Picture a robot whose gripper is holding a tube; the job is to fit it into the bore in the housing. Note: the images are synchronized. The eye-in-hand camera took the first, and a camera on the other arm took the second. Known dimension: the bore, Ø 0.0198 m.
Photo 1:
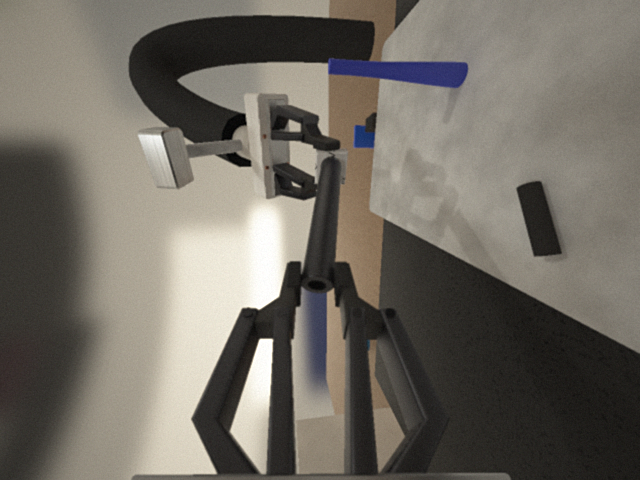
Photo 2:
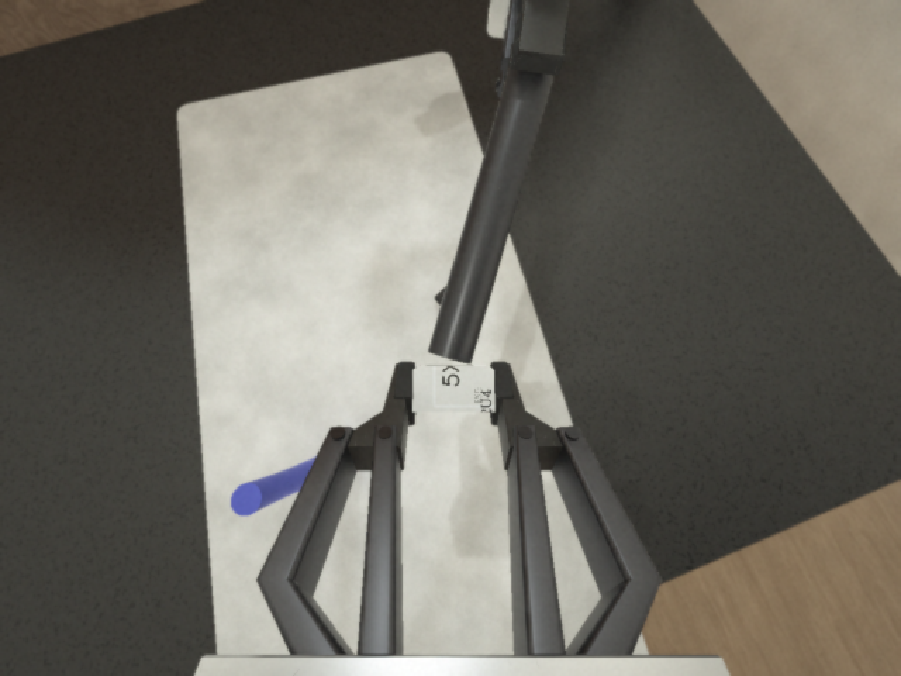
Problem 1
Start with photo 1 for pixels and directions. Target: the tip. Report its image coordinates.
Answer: (331,168)
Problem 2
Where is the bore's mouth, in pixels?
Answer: (331,167)
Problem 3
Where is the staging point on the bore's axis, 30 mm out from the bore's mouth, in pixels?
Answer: (332,177)
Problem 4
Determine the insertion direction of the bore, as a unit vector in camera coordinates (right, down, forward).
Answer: [0.03, -0.53, 0.85]
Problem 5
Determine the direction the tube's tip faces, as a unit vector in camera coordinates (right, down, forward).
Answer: [0.11, -0.74, 0.66]
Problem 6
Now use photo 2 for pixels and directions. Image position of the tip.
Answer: (449,357)
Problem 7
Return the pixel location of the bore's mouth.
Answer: (449,365)
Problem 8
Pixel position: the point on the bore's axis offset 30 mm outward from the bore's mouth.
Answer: (449,294)
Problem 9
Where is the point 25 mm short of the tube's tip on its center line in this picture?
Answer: (465,300)
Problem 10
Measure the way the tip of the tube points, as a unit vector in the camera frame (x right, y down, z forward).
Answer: [-0.28, 0.96, 0.00]
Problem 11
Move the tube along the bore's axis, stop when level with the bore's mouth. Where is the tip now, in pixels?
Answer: (449,365)
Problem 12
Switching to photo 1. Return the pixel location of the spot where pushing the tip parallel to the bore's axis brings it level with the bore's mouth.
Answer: (330,167)
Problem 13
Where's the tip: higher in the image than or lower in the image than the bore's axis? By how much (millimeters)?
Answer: Higher, 0.2 mm
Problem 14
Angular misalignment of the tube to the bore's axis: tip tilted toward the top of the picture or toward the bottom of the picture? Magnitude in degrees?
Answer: Up, 16 degrees
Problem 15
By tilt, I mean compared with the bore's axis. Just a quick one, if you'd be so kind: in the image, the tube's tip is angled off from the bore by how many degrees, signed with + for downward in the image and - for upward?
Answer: -16°
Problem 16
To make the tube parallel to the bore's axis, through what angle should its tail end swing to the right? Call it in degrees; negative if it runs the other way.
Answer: +4
